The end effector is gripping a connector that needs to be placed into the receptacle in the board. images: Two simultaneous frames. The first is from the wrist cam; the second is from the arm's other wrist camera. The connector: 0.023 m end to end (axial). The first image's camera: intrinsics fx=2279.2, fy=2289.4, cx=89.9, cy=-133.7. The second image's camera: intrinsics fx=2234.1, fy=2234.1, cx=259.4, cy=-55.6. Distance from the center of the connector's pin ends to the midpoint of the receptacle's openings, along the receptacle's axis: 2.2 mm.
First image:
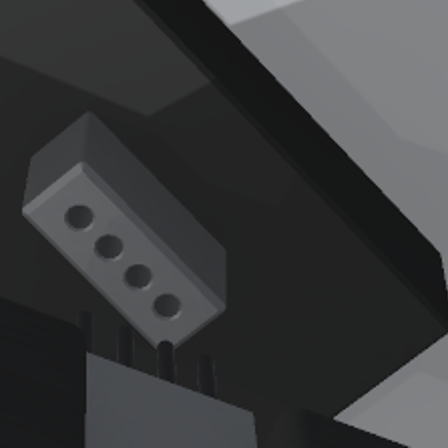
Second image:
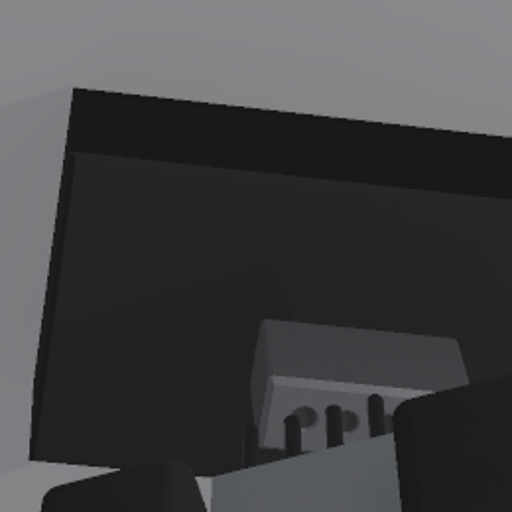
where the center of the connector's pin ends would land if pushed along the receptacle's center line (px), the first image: (146, 321)
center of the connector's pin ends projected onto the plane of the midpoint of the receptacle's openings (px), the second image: (309, 397)
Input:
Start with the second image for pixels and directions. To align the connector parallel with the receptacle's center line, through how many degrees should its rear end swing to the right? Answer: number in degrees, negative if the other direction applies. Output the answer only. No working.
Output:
4
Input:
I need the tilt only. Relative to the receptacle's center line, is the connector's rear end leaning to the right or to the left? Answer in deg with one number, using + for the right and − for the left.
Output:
-4
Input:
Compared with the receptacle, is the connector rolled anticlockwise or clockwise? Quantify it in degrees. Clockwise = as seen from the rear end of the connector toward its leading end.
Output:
anticlockwise, 25°
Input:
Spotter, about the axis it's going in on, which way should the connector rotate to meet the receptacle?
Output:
Clockwise
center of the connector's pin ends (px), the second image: (312, 416)
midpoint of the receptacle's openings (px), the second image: (365, 425)
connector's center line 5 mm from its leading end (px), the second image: (314, 464)
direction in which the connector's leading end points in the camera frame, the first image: [0.00, -0.35, 0.94]
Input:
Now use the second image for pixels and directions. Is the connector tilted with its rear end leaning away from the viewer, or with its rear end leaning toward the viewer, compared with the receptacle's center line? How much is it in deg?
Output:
0°
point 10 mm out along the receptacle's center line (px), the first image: (116, 353)
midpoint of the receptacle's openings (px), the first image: (123, 263)
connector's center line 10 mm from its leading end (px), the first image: (149, 442)
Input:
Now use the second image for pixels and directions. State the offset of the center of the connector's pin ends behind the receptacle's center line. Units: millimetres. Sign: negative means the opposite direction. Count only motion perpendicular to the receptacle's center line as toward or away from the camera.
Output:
-2.6
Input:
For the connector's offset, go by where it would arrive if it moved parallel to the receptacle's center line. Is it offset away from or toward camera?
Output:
Toward
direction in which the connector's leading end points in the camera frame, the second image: [0.00, -0.35, 0.94]
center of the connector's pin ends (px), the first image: (145, 340)
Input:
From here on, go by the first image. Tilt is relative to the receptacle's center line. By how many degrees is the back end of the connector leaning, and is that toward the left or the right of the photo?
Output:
3°, toward the right.
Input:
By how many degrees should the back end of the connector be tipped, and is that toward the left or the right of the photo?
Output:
3°, toward the left.
